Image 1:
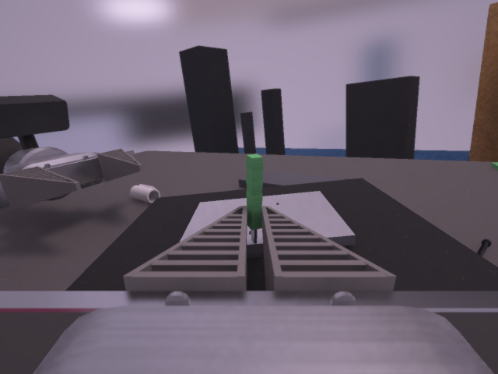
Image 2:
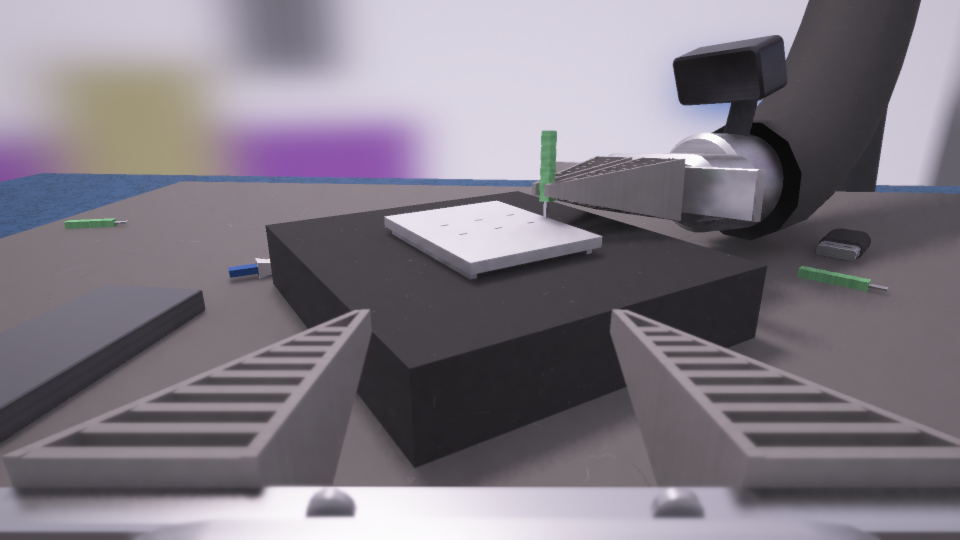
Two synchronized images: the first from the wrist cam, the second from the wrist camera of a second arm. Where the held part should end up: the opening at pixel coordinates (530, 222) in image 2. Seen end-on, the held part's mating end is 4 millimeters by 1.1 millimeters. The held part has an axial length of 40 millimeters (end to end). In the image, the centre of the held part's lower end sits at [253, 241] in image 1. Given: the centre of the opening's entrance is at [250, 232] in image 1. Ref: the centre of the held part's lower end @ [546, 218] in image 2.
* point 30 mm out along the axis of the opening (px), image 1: [243, 173]
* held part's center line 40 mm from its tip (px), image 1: [254, 156]
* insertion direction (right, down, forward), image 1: [0.10, 0.95, 0.29]
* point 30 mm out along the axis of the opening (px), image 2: [532, 156]
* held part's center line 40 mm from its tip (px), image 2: [549, 130]
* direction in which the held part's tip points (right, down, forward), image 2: [-0.01, 0.98, 0.21]
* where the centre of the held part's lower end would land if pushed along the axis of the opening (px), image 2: [546, 218]
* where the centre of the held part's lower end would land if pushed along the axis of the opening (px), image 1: [254, 242]

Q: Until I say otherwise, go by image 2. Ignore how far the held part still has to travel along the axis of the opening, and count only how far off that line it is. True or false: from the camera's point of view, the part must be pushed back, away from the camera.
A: False

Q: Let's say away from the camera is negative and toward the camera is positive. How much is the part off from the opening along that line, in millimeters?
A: -8 mm

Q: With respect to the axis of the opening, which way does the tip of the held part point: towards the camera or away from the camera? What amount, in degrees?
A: towards, 7°

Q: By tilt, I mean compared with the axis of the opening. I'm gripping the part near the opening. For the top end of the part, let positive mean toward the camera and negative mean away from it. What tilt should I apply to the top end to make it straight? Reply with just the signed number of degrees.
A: 7

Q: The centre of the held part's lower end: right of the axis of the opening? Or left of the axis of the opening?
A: right

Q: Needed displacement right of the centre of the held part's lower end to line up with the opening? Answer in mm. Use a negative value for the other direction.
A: -7

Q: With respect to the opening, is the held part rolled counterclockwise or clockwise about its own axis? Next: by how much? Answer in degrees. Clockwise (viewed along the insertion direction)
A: Can't tell exactly from this view: probably between 17° counterclockwise and 53° counterclockwise. A closer look or another angle would help.

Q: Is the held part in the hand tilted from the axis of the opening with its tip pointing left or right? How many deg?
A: 0°

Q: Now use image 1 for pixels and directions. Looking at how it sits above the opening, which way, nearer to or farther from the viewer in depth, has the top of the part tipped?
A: Toward the viewer

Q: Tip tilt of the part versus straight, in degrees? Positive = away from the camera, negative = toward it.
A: +5°

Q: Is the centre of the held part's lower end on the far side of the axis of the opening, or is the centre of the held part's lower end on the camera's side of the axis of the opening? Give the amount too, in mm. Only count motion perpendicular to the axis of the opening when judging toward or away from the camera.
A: camera's side, 10 mm

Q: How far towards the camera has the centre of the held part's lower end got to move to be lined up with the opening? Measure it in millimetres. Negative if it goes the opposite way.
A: -10
